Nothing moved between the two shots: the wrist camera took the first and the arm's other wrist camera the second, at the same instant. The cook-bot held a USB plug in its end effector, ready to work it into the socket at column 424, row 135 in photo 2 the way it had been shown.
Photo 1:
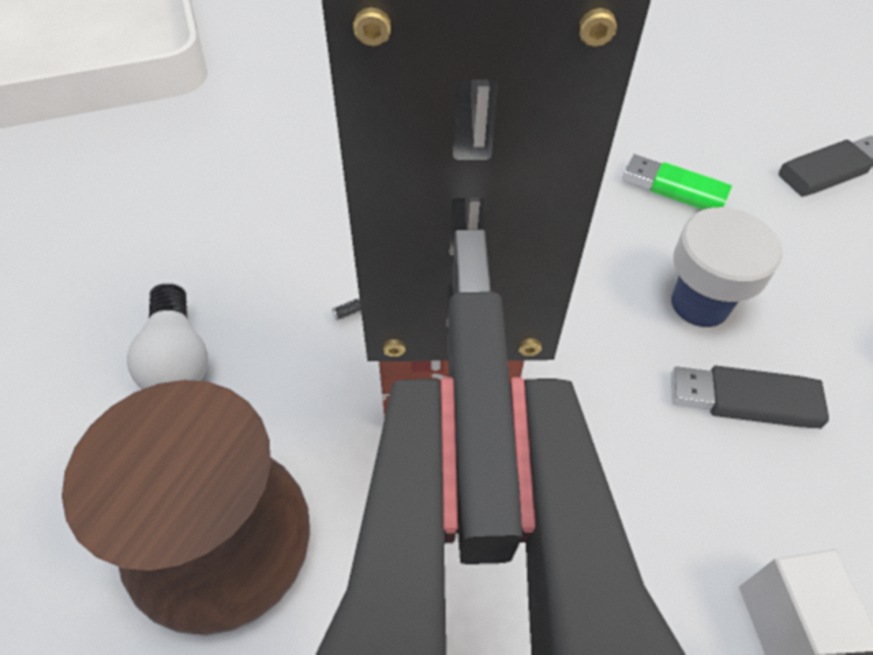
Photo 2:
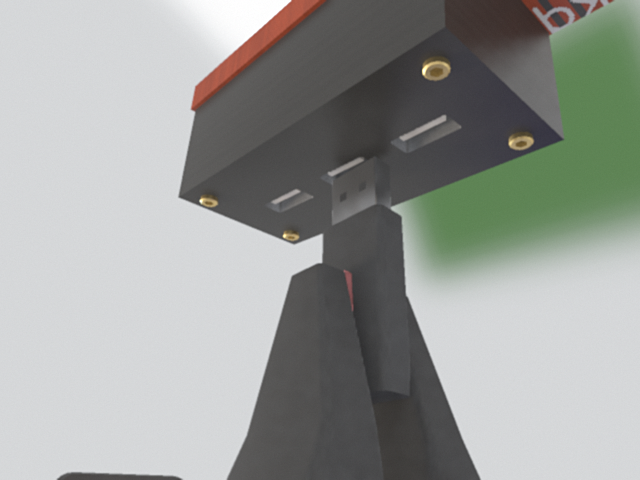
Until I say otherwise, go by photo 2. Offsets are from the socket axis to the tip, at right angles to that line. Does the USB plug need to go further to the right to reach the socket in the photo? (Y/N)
Y

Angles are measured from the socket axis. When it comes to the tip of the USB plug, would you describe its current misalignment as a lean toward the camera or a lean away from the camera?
Away

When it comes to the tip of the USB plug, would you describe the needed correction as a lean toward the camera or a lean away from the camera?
Toward

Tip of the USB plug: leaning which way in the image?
Left

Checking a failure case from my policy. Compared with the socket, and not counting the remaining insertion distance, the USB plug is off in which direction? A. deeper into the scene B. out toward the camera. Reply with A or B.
A

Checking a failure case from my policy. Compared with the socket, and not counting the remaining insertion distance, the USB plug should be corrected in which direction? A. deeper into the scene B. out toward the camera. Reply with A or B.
B

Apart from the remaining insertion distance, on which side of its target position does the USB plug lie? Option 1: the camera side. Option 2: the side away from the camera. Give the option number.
2
